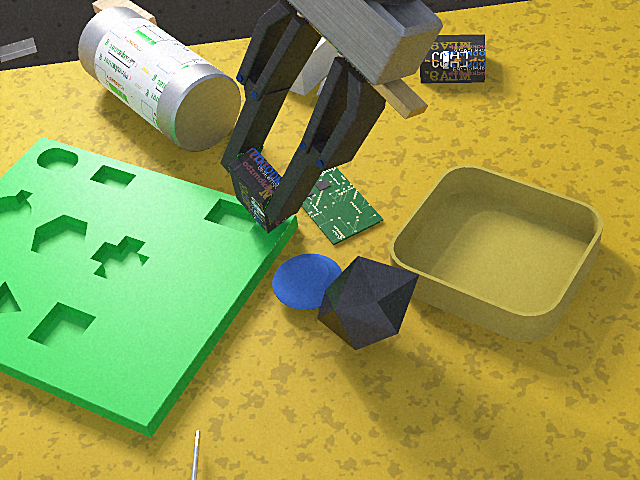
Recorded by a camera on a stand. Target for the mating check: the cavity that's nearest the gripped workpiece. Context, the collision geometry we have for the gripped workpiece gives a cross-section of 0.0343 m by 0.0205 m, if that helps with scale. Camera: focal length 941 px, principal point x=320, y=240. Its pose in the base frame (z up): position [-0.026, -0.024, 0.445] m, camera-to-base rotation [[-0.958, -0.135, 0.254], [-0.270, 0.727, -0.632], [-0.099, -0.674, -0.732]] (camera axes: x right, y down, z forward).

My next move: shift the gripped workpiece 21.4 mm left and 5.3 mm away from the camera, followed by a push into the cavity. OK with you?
No. Swing the gripped workpiece's back end 20° away from the camera, pivoting on its lower end. Roll it 24° counterclockwise, as seen from its back end. Then make that move, and slide it straight in.
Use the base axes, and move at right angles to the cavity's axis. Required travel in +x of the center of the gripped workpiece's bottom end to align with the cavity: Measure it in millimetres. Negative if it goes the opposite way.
21.4
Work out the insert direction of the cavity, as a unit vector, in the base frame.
[0.00, 0.00, -1.00]
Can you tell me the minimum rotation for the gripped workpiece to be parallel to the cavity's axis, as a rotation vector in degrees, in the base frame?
[18, 9, 0]
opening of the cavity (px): x=233, y=215
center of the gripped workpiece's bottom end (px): x=264, y=207
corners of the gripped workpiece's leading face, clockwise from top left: x=236, y=198, x=260, y=180, x=291, y=215, x=267, y=234
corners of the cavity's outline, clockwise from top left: x=219, y=198, x=263, y=212, x=247, y=233, x=203, y=219
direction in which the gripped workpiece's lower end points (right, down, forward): [0.02, 0.39, 0.92]
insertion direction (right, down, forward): [0.10, 0.67, 0.73]
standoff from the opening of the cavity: 6.9 mm
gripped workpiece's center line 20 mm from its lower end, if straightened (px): x=259, y=185
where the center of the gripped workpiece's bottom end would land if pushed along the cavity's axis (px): x=265, y=214
